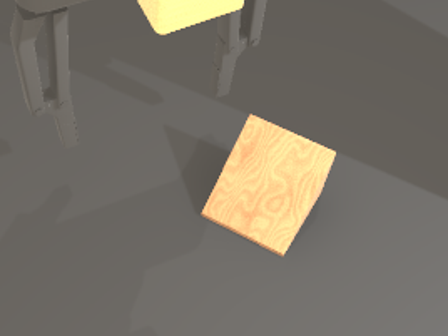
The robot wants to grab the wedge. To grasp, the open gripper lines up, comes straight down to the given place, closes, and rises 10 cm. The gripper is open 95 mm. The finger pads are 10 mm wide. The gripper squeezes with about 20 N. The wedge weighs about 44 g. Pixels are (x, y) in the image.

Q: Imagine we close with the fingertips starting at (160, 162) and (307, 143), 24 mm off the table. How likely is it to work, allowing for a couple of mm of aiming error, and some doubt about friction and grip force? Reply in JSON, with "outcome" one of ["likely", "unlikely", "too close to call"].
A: {"outcome": "unlikely"}
